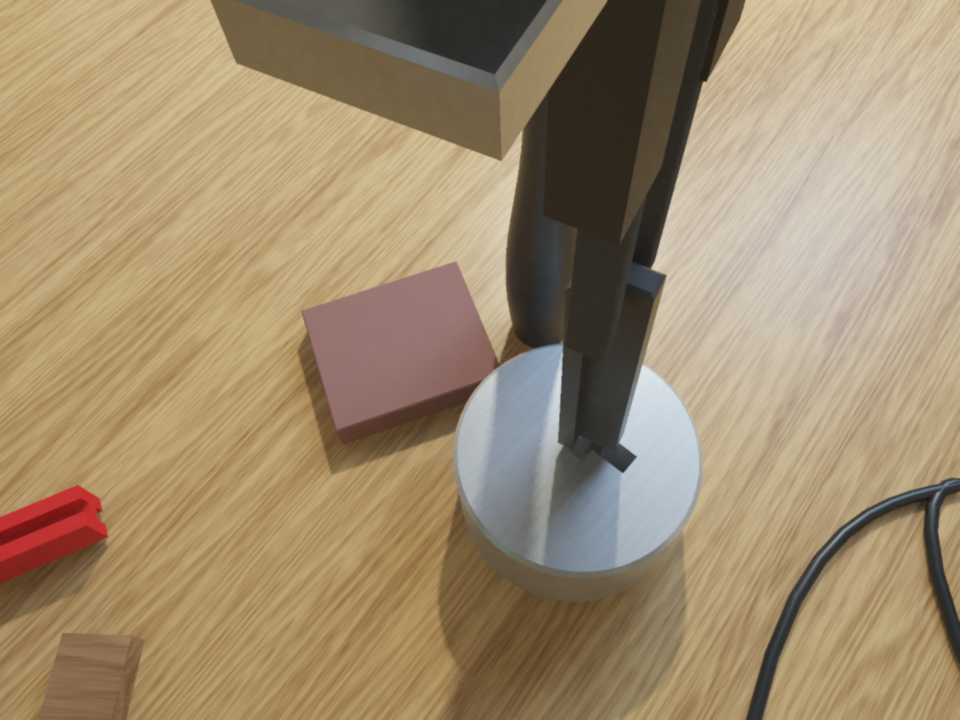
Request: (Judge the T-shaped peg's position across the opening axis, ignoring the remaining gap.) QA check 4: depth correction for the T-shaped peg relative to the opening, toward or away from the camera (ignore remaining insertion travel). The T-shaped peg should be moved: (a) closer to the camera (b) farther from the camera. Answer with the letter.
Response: a

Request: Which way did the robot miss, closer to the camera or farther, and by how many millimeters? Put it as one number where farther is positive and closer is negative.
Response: +2.7 mm

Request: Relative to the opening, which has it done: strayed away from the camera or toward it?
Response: away

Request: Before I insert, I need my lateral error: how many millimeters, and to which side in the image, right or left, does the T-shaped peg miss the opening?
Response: 5.6 mm, left

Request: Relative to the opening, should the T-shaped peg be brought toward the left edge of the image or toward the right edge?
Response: It should be brought toward the right edge.

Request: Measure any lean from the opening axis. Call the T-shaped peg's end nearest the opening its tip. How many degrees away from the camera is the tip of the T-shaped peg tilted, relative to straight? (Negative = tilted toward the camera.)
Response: 2°

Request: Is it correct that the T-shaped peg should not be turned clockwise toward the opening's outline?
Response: No
